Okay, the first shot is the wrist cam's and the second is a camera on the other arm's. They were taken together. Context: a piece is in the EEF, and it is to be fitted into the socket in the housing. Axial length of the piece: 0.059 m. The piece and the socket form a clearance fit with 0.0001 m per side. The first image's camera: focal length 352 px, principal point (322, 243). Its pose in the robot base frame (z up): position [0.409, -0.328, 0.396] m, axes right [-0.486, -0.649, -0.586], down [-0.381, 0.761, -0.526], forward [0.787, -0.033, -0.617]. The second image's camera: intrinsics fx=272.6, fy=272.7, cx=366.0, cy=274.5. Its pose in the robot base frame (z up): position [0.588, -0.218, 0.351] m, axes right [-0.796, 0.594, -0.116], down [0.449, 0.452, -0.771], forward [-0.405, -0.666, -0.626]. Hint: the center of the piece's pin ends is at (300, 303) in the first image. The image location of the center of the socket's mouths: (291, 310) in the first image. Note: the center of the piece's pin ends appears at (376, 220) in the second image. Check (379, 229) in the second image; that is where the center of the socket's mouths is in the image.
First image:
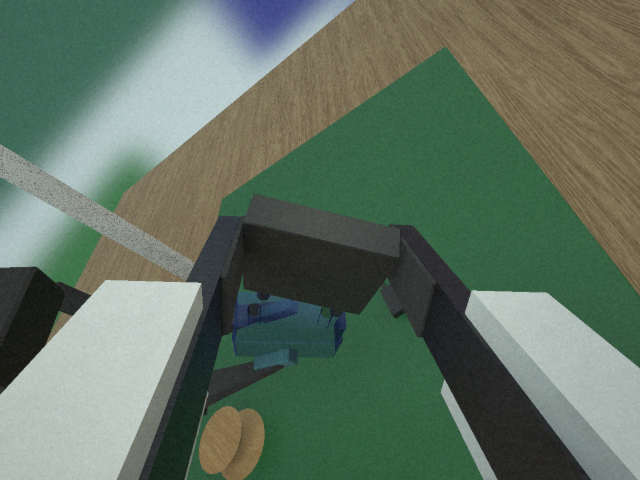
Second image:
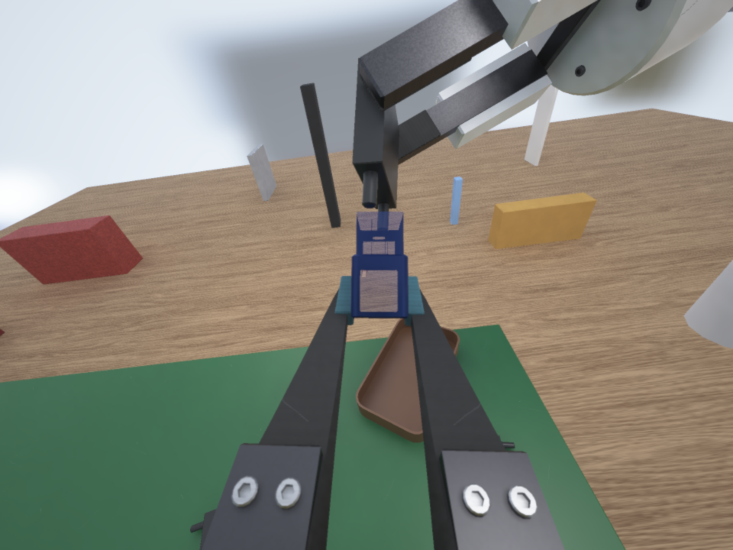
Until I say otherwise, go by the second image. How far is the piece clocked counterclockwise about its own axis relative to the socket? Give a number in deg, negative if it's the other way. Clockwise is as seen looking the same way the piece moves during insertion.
-10

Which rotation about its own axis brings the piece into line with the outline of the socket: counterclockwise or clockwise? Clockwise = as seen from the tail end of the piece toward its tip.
counterclockwise

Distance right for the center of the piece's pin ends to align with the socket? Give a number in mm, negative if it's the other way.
1

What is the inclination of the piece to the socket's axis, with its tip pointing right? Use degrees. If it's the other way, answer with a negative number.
-2

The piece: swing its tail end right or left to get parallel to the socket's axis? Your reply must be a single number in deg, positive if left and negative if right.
2

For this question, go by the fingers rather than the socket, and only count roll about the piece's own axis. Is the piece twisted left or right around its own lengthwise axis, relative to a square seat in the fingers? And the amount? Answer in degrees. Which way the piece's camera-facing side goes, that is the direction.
11 deg left

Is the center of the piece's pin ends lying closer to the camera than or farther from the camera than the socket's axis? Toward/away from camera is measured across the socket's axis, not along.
farther

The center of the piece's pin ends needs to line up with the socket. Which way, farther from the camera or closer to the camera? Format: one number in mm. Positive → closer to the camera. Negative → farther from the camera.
3

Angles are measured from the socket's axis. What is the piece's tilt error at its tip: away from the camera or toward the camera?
The tip is off by 2° toward the camera.

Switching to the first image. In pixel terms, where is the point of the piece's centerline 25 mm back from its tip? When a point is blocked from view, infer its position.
(308, 277)

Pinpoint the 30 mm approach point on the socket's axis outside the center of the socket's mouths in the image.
(297, 277)

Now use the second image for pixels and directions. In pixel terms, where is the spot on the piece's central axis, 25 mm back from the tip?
(379, 167)

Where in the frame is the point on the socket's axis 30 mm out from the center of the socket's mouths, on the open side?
(379, 163)

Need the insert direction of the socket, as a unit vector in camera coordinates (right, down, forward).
[-0.01, 1.00, -0.09]

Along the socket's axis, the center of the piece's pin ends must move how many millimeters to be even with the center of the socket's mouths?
5 mm

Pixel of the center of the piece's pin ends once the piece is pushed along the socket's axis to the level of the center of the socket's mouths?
(376, 231)

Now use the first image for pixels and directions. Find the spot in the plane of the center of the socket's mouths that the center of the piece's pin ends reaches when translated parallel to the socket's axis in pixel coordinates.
(298, 308)

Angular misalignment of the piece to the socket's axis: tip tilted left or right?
left

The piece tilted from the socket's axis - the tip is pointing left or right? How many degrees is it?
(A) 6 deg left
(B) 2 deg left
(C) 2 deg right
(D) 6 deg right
B

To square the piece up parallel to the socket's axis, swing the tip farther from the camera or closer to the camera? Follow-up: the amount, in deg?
2 deg closer
